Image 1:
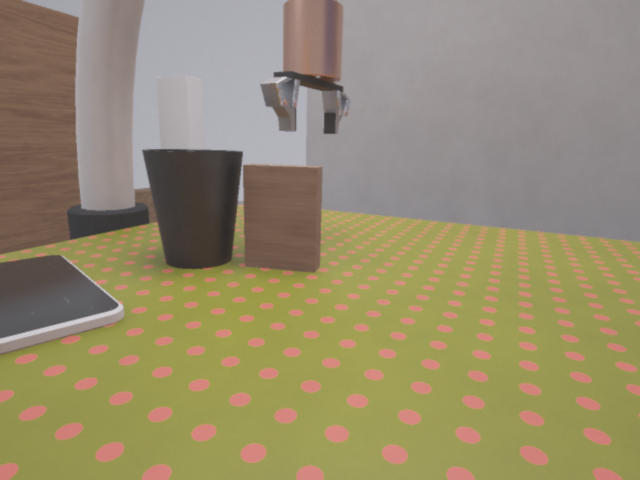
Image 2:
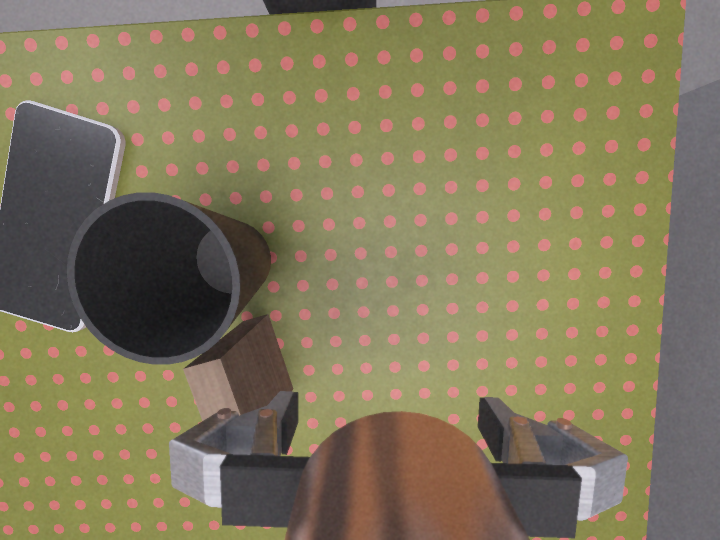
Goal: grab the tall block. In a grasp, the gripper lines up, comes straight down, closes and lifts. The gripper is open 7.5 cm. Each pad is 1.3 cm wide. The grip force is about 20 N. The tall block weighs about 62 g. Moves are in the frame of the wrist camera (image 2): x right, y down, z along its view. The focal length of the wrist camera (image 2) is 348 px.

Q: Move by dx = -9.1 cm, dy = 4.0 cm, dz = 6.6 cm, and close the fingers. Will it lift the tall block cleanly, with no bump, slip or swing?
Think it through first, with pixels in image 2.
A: Open fingertips: (169, 429) and (292, 433)
Their height above the table: 5.5 cm
Way in: clear.
The fingers overlap it by 3.0 cm from their tips.
Width at the pads: 2.5 cm
Once gripped, the pads press on it head-on.
Weight: about 62 g
Center of mass: (249, 380), 2.8 cm horizontally from the middle of where it's gripped
The pads can hold that.
Answer: Yes

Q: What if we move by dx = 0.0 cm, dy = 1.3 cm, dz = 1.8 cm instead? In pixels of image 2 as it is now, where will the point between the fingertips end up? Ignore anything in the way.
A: (383, 422)

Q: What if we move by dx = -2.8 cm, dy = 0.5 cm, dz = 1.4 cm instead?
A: (324, 407)

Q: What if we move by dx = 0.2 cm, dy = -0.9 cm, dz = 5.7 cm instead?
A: (382, 353)

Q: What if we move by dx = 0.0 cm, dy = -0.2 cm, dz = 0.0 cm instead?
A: (388, 404)

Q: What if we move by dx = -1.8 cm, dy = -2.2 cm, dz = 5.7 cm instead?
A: (348, 333)

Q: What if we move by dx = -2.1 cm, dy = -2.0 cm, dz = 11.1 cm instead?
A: (347, 322)

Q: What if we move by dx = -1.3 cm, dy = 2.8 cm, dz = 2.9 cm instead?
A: (358, 442)

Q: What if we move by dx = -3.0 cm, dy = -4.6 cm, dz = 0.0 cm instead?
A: (316, 300)
